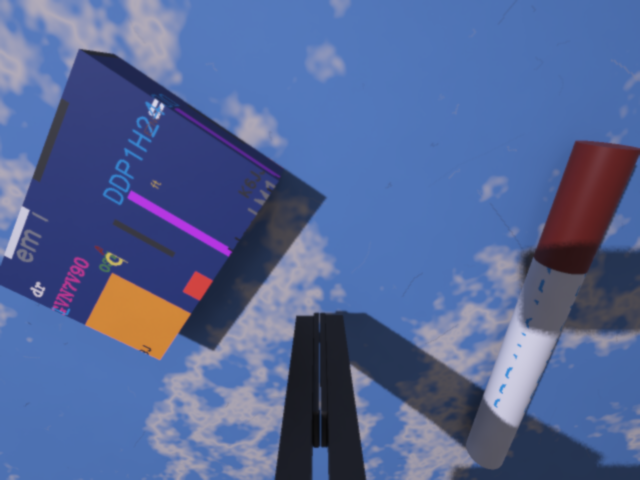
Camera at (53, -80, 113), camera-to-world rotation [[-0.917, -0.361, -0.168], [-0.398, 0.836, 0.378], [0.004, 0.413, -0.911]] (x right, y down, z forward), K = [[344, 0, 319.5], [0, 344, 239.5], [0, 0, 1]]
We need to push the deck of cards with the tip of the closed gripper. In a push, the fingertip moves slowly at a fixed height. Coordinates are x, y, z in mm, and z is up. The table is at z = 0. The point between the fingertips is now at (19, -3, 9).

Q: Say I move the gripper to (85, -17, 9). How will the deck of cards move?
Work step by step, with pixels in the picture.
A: The push goes from (319, 328) to (154, 235).
In the picture, it goes mostly left.
The center of mass is at (140, 225).
The push's line passes through the center of mass.
Pushing left, through the center of mass, slides it with almost no turn.
Answer: It slides along with almost no turn.

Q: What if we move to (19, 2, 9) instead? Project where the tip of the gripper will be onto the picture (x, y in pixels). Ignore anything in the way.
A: (314, 338)
